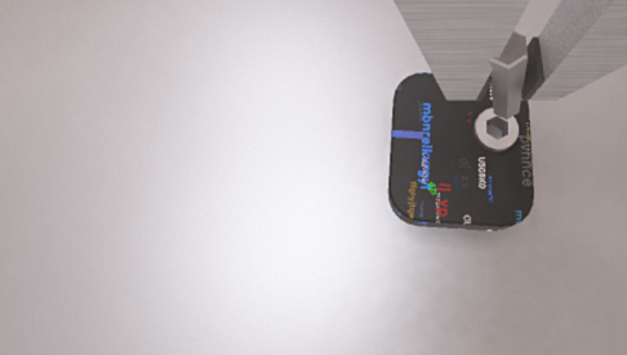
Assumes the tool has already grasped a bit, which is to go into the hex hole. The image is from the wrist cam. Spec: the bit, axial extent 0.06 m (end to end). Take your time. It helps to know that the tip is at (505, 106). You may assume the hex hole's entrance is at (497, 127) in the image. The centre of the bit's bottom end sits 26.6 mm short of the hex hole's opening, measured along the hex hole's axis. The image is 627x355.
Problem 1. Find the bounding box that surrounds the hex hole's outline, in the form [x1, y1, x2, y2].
[486, 116, 508, 139]
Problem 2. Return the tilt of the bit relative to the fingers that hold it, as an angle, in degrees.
15.2
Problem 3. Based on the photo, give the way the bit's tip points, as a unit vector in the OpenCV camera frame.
[0.23, 0.27, 0.94]
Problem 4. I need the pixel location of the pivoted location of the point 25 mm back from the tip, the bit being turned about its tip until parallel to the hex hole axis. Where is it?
(527, 75)
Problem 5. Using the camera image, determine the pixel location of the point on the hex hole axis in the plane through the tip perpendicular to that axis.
(515, 103)
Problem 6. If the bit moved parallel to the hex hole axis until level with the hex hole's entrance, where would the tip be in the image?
(488, 130)
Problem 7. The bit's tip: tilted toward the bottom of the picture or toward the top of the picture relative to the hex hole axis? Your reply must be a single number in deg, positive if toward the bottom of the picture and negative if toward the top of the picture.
-7.1
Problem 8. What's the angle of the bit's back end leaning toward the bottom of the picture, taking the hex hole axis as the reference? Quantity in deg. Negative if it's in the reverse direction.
+7.1
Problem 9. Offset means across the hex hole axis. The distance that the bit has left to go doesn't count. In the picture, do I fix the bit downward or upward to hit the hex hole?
Fix it upward in the picture.
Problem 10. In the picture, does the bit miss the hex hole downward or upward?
It misses downward in the picture.
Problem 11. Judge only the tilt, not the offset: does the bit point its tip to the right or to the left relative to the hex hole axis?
Right
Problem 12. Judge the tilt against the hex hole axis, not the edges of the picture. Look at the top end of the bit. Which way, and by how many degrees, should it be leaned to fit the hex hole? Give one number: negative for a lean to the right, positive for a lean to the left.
-13.3°
